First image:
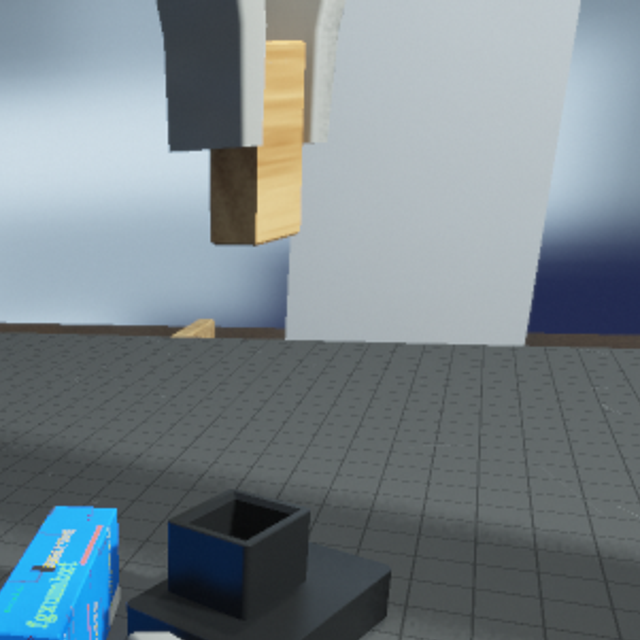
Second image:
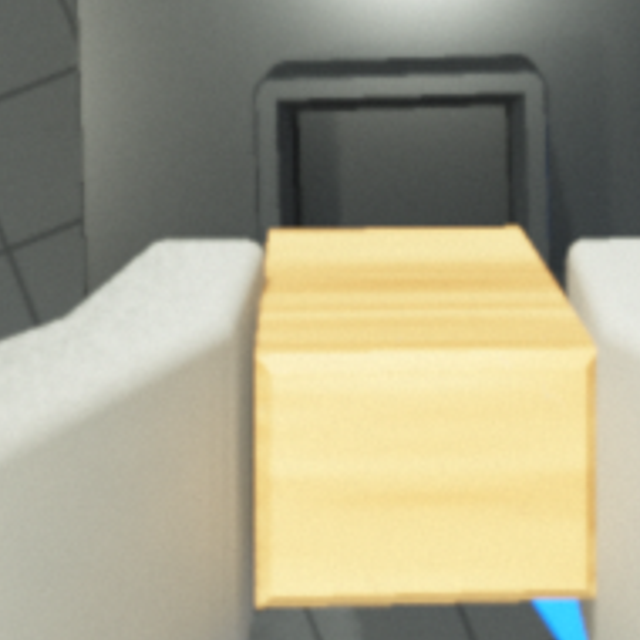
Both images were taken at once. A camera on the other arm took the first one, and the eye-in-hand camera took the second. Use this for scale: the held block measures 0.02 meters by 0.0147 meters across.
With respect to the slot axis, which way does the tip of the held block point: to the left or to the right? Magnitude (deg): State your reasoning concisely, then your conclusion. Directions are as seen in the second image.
Tip at [394, 318]
30 mm back along its center line: [414, 411]
If it were straight, that would be at [389, 412]
The difference has a component of 24.9 px to the right
At about 15.19 px/mm, that's 24.9 / 15.19 = 1.6 mm
Its back end leans asin(1.6 / 30) = 3° that way, so its tip points to the left
Answer: left, 3°

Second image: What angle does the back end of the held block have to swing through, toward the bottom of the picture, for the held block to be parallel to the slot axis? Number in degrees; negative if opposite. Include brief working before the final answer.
Tip at [394, 318]
30 mm back along its center line: [414, 411]
If it were straight, that would be at [389, 412]
The difference has a component of 1.3 px toward the top of the picture
At about 15.12 px/mm, that's 1.3 / 15.12 = 0.1 mm
Its back end leans asin(0.1 / 30) = 0° that way
Answer: 0

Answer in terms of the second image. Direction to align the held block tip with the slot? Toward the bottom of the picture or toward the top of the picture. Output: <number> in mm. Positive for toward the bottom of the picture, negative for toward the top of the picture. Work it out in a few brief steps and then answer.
Tip at [394, 318], slot at [403, 198]
Gap along the axis ≈ 81.6 mm
Pushed straight in, it lands at [401, 178]
Its miss has a component of 19.5 px toward the top of the picture
Scale that way ≈ 8.22 px/mm
Offset = 19.5 / 8.22 = 2.4 mm
Answer: 2.4
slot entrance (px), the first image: [239, 514]
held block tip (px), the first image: [255, 240]
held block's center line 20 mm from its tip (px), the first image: [255, 160]
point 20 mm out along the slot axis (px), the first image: [241, 453]
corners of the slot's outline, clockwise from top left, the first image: [185, 519], [235, 494], [293, 509], [244, 537]
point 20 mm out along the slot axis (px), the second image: [402, 225]
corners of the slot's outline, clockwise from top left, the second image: [290, 113], [510, 107], [515, 282], [295, 289]
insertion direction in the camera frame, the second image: [-0.02, -0.02, 1.00]
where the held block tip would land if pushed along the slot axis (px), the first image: [246, 516]

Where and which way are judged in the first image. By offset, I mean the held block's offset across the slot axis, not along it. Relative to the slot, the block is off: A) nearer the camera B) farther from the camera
A

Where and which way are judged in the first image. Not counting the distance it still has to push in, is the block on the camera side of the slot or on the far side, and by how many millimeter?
On the camera side, 1.2 mm.
